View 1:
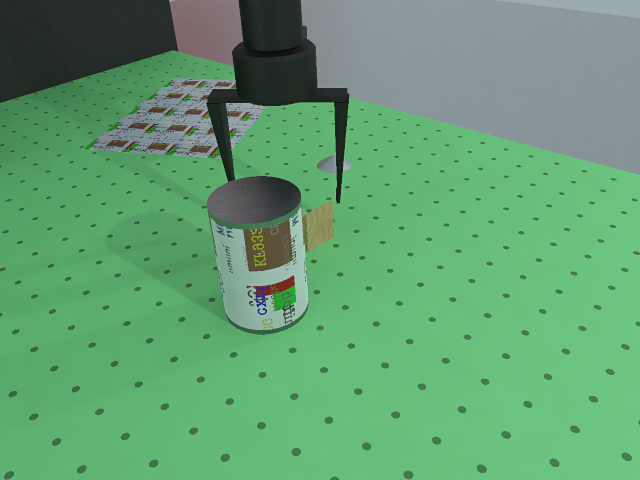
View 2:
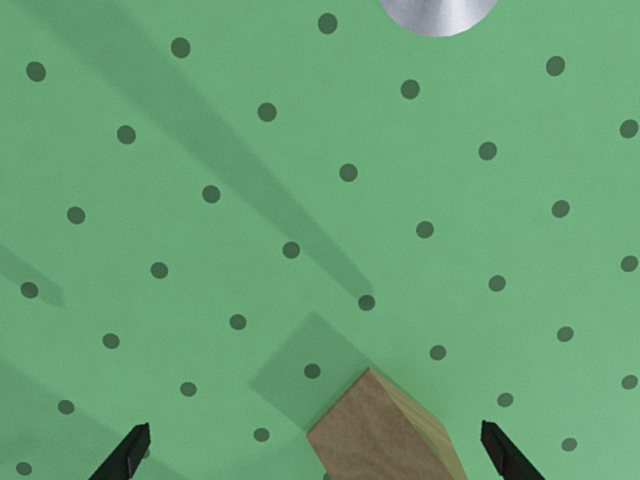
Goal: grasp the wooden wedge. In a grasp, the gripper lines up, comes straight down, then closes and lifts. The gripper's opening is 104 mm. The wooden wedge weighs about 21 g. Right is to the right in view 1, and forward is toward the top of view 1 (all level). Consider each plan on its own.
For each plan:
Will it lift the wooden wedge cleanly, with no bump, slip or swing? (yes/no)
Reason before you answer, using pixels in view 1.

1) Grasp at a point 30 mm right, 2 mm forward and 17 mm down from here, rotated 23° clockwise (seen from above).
Open fingertips: [274, 203] and [361, 224]
Their height above the table: 13 mm
Way in: clear.
Between the pads: nothing. They close 2 mm to the side of it.
Answer: no

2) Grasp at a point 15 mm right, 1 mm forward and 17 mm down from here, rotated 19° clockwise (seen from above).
Open fingertips: [258, 205] and [347, 223]
Their height above the table: 13 mm
Way in: clear.
The fingers overlap it by 13 mm from their tips.
They only catch its edge, so the first finger pushes it aside.
Answer: no
